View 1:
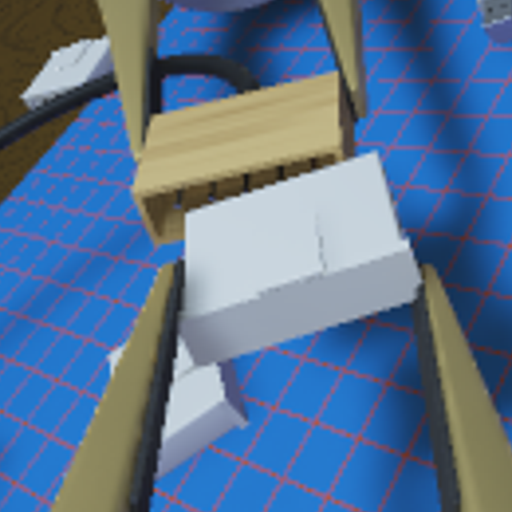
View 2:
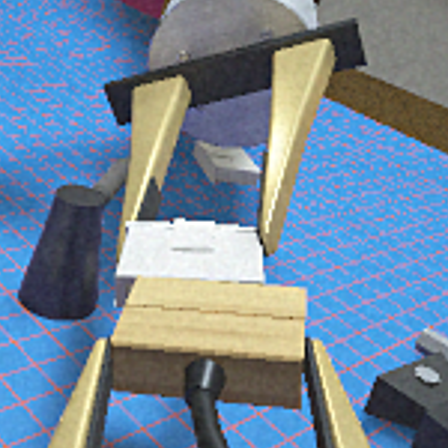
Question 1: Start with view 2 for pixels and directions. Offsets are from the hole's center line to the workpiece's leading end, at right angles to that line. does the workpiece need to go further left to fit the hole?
no
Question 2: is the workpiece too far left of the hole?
yes
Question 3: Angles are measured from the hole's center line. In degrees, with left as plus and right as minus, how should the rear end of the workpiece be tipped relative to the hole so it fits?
-6°
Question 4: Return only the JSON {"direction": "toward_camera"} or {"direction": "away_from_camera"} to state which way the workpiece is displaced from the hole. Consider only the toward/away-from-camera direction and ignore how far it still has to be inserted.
{"direction": "away_from_camera"}
